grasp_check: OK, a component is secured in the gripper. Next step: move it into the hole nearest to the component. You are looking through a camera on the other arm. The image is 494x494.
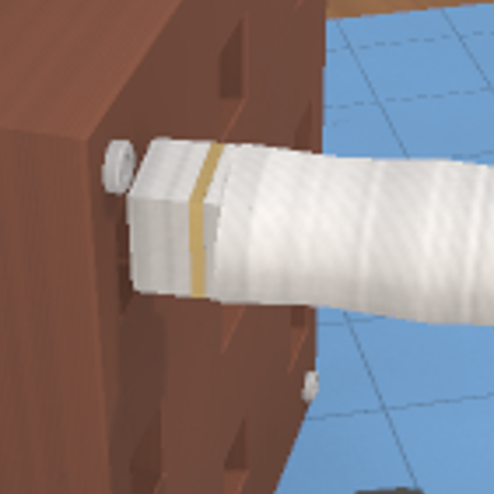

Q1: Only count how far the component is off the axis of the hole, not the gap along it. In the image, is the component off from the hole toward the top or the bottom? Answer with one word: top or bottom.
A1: top

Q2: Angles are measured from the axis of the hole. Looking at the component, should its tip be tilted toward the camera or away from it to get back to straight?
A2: away

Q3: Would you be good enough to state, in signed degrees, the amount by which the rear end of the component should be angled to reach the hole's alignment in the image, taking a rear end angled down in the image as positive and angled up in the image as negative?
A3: +3°

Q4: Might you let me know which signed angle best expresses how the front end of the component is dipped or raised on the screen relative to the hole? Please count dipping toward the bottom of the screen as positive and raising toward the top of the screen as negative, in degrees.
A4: +3°

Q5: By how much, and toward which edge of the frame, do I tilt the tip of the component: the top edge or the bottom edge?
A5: 3° toward the top edge

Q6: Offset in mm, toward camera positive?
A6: 1.9 mm
